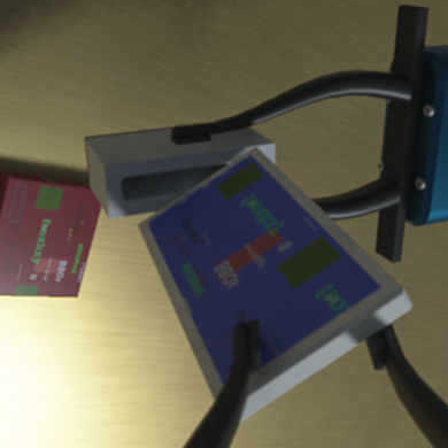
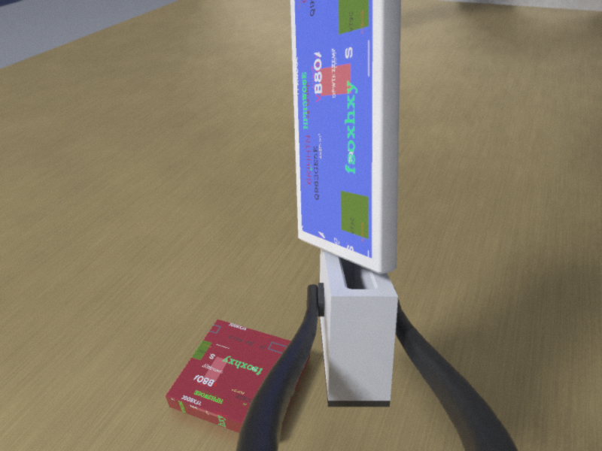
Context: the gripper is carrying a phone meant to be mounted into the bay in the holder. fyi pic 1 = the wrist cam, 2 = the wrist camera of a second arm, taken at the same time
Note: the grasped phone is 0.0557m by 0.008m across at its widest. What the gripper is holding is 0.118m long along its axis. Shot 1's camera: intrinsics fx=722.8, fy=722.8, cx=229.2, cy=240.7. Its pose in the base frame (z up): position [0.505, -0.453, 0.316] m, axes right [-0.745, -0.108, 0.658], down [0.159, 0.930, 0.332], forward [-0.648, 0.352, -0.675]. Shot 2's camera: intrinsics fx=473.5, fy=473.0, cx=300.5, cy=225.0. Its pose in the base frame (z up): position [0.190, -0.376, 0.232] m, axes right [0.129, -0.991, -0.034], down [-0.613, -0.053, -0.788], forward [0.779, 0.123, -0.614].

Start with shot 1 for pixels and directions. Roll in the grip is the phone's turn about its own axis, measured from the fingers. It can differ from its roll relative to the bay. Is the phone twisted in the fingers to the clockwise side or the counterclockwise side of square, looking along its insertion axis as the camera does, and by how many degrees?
the counterclockwise side, 28.0 degrees

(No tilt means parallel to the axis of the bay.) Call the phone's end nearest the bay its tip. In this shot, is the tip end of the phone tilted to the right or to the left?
It's tilted to the right.

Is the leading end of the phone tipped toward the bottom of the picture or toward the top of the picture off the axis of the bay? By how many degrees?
2.2° up

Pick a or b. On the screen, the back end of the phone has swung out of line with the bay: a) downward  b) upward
a

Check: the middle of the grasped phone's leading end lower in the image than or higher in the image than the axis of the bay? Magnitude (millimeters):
4.4 mm lower

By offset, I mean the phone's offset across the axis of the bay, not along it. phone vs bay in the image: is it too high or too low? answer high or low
low

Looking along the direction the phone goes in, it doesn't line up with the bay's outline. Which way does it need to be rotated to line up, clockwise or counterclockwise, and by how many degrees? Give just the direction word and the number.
clockwise 29.1

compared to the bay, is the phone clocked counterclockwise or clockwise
counterclockwise
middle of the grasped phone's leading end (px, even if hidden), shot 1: (200, 192)
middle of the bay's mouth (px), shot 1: (194, 180)
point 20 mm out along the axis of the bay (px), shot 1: (210, 196)
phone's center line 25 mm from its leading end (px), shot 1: (218, 216)
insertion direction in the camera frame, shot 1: [-0.35, -0.37, 0.86]
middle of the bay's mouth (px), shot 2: (352, 257)
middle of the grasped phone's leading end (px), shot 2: (341, 253)
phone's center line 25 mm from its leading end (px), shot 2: (341, 189)
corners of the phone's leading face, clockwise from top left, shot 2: (301, 240), (312, 238), (393, 271), (379, 274)
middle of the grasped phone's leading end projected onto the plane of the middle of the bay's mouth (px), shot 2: (341, 259)
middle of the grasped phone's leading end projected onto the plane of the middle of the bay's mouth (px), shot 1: (199, 190)

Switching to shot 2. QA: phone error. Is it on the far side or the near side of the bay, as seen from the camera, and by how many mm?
Near side, 2.4 mm

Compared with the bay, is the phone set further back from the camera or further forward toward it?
Further forward
